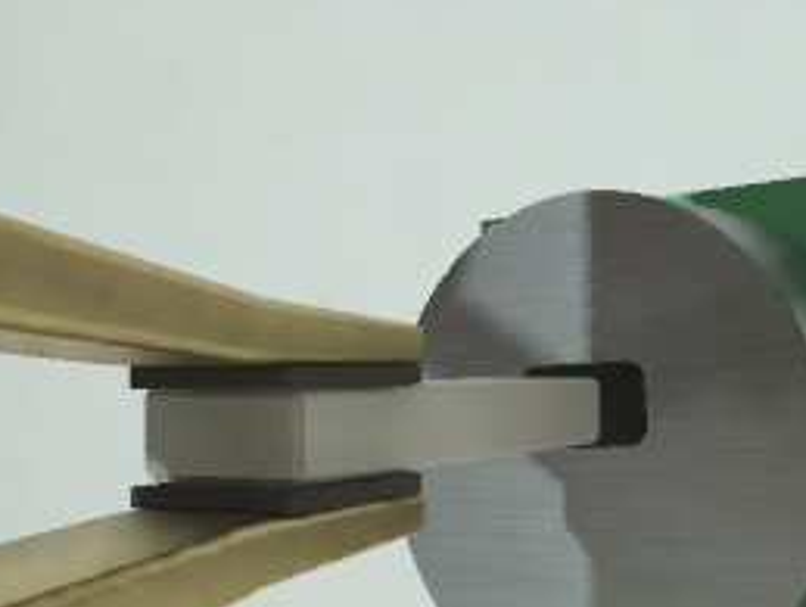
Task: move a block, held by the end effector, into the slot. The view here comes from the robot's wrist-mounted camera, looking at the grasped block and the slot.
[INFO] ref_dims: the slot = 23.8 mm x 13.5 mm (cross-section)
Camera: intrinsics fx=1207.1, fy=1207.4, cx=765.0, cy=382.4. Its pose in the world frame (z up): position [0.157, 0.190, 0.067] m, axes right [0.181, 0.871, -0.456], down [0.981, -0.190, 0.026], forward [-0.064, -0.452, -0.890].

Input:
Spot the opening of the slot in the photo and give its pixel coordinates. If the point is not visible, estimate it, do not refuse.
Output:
(582, 405)

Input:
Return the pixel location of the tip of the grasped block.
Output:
(543, 409)

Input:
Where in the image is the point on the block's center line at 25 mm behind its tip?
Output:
(455, 417)

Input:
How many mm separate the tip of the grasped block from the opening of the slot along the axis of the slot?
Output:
3.8 mm

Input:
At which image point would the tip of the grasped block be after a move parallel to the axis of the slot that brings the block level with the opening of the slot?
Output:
(557, 408)

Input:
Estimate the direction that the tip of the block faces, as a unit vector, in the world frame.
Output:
[-0.02, -0.16, -0.99]

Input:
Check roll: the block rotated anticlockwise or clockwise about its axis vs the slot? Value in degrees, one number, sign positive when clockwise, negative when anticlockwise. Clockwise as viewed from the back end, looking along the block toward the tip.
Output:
3

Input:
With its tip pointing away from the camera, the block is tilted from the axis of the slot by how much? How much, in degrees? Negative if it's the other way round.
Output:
9

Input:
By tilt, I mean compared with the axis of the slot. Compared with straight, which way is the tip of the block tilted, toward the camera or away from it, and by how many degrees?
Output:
Away from the camera, 9°

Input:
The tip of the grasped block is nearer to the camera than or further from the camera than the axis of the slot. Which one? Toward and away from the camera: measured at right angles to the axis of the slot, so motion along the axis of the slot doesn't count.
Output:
further

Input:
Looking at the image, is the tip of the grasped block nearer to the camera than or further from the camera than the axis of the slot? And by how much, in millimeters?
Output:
further, 4.9 mm

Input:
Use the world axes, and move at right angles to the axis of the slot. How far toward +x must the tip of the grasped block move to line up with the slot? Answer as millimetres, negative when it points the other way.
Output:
0.4

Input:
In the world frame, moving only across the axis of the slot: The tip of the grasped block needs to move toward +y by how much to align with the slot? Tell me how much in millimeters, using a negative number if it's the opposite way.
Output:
4.9

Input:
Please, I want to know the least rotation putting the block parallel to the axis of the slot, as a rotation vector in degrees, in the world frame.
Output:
[9, -1, 0]

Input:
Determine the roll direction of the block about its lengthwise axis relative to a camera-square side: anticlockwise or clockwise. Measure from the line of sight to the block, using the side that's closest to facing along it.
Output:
clockwise
